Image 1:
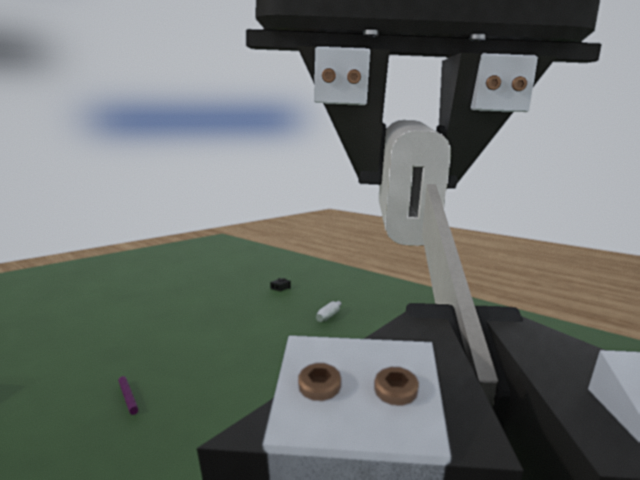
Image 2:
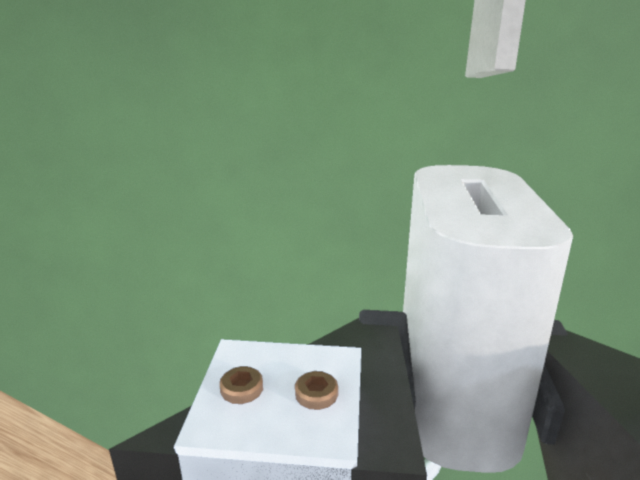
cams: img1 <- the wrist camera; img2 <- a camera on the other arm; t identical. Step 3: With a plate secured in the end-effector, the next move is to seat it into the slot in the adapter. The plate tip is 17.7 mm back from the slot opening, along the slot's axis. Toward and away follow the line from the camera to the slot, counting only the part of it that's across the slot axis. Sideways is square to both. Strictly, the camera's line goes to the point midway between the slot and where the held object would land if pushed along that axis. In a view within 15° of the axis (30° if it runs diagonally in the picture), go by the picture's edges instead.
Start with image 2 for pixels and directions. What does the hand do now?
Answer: Swing the plate's rear end 9° toward the camera, pivoting on its tip. Twist it 3° clockwise, as seen from its rear end. Shift the plate 1.6 mm right. Then slide it straight in.
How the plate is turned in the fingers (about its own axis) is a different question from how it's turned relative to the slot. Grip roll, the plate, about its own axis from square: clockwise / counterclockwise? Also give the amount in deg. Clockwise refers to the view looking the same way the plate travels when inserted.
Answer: 0°
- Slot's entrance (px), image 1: [415, 192]
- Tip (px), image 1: [428, 210]
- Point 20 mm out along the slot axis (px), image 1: [425, 209]
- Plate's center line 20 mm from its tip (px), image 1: [436, 242]
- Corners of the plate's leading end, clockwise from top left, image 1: [426, 183], [436, 183], [431, 235], [422, 234]
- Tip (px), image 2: [487, 74]
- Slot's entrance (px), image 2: [482, 195]
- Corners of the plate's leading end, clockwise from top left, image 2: [465, 77], [494, 70], [514, 71], [481, 78]
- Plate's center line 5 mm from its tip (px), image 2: [492, 36]
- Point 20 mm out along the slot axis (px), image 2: [501, 57]
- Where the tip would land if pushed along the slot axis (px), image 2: [471, 193]
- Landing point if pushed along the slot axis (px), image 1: [420, 195]
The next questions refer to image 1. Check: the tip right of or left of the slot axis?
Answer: Right
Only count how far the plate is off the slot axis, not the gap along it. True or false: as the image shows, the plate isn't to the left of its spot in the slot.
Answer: True
